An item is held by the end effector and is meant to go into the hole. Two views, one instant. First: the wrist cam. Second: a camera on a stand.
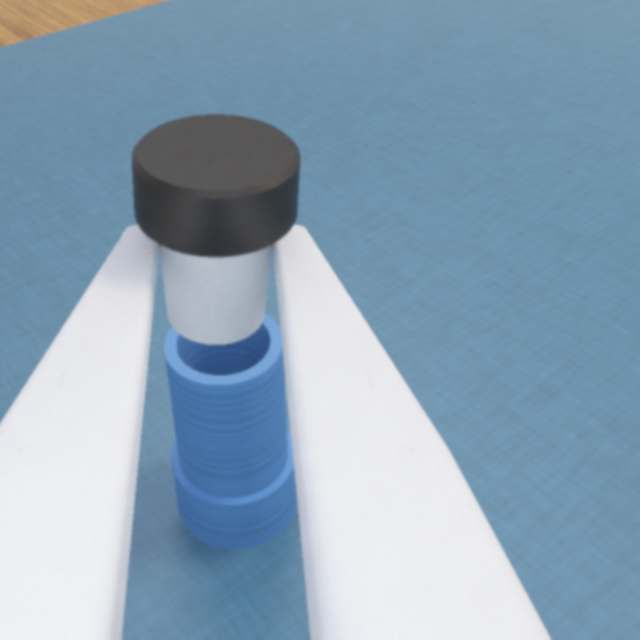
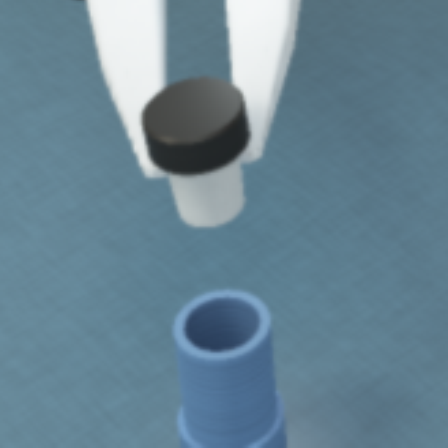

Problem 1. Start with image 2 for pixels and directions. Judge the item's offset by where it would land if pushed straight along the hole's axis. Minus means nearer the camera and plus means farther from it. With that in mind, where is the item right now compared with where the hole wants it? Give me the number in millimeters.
+22.9 mm
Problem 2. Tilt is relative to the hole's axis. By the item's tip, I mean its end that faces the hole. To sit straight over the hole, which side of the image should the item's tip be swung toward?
Left
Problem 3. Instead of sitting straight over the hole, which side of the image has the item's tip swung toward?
Right
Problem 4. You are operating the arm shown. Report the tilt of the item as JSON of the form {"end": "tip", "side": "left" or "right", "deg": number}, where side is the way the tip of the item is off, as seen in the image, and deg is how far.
{"end": "tip", "side": "right", "deg": 4}
